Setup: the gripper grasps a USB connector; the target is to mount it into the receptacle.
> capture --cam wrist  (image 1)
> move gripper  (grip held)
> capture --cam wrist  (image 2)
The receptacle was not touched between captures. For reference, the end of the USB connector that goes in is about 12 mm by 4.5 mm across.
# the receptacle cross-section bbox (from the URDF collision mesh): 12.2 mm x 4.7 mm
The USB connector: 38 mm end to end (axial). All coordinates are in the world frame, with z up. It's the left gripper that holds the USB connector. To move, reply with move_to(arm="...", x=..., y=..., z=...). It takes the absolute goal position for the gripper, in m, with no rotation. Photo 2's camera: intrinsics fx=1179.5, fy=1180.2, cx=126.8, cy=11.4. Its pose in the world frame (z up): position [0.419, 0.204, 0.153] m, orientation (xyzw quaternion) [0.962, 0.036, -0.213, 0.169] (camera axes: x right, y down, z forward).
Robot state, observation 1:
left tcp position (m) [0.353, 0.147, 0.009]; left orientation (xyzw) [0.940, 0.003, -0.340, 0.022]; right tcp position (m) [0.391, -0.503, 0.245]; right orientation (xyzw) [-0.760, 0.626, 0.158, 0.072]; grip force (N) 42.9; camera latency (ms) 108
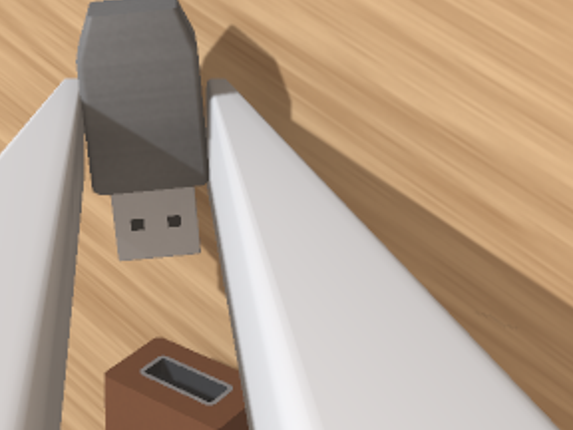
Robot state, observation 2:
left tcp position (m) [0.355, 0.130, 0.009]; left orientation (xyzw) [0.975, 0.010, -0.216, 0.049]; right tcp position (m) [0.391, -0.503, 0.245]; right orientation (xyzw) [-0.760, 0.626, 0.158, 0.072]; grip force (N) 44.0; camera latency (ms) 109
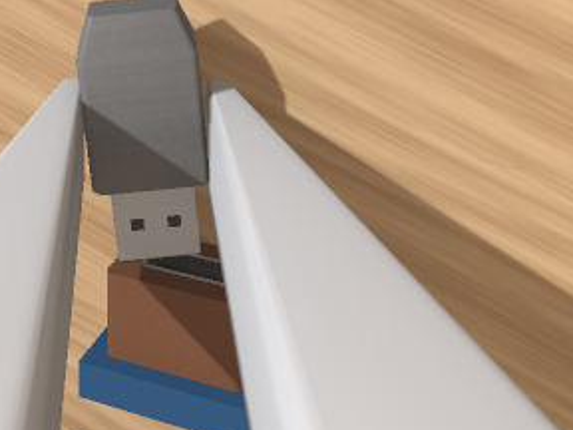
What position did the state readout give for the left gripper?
[0.355, 0.130, 0.009]
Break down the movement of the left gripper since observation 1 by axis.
[0.002, -0.017, 0.000]
